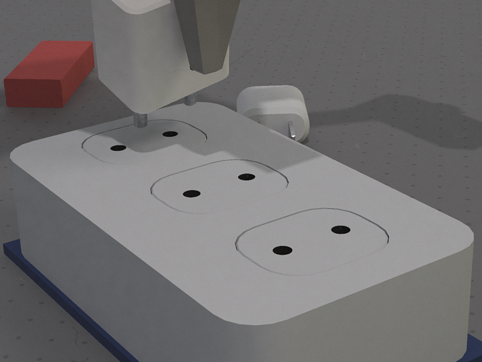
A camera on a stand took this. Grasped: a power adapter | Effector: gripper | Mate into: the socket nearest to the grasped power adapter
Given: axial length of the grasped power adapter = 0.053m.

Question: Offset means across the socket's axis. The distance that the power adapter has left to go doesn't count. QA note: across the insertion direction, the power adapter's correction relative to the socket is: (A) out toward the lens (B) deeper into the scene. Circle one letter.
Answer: A
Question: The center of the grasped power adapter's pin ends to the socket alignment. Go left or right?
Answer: Left
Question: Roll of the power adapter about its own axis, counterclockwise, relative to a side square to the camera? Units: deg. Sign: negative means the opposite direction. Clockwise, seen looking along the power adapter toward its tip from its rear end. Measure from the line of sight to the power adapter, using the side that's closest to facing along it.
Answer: 32
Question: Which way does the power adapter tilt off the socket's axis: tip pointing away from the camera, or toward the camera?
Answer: Away
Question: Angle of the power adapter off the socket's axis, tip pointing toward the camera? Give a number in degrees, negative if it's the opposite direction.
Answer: -19
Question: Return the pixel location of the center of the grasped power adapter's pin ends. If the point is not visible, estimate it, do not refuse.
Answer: [165, 113]
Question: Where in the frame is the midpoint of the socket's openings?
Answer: [144, 140]
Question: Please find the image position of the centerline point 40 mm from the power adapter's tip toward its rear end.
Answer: [161, 10]
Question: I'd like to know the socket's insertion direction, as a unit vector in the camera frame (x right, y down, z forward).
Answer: [0.03, 0.91, 0.41]
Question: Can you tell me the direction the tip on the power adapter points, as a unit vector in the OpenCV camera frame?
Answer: [-0.01, 0.73, 0.69]
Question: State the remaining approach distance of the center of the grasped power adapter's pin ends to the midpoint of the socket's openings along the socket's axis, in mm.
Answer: 6 mm
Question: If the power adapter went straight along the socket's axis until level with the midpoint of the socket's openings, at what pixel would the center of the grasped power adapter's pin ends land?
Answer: [166, 130]
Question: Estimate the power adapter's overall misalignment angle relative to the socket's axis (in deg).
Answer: 19 degrees
